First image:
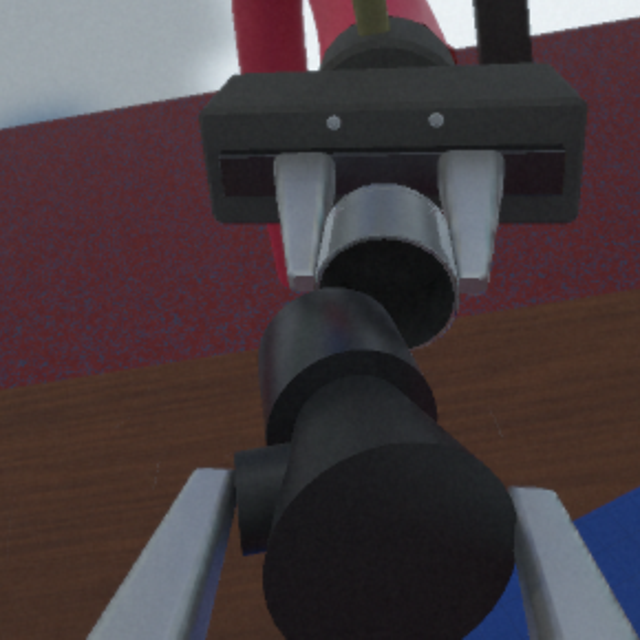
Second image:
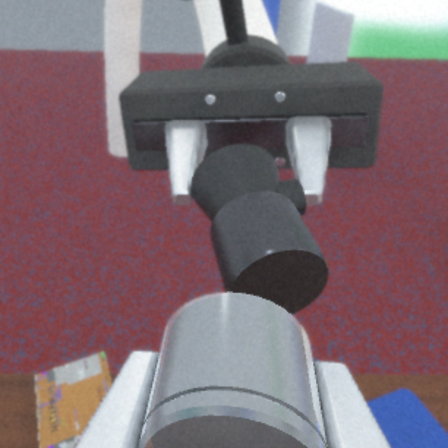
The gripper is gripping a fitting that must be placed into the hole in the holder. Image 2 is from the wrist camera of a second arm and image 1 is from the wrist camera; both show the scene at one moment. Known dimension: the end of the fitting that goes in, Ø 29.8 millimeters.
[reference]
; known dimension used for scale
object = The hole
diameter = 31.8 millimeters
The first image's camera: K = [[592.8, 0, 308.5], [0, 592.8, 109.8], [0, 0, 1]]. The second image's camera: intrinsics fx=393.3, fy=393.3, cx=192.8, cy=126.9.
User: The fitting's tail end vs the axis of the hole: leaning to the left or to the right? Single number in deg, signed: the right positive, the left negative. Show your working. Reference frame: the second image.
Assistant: Tip at (279, 287)
30 mm back along its center line: (248, 214)
If it were straight, that would be at (273, 223)
The difference has a component of 24.4 px to the left
At about 2.95 px/mm, that's 24.4 / 2.95 = 8.3 mm
Its tail end leans asin(8.3 / 30) = 16° that way, so its tip points to the right
Answer: -16

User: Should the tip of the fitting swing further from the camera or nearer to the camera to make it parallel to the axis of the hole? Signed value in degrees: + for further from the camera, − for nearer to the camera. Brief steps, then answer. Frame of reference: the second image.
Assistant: Tip at (279, 287)
30 mm back along its center line: (248, 214)
If it were straight, that would be at (273, 223)
The difference has a component of 11.7 px nearer to the camera
At about 2.46 px/mm, that's 11.7 / 2.46 = 4.8 mm
Its tail end leans asin(4.8 / 30) = 9° that way, so its tip points further from the camera
Answer: -9
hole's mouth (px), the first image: (385, 297)
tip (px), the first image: (328, 351)
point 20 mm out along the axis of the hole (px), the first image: (385, 359)
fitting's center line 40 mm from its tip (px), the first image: (378, 510)
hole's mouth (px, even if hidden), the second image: (235, 347)
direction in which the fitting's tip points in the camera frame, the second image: [0.17, 0.48, -0.86]
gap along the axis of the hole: 19.1 mm
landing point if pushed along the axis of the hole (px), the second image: (286, 348)
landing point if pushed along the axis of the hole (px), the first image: (335, 293)

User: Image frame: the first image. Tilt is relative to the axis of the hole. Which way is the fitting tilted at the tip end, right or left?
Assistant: Left

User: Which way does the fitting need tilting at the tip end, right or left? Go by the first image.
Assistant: Right

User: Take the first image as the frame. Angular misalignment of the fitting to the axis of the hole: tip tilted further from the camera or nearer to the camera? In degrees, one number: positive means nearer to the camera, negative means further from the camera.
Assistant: -11
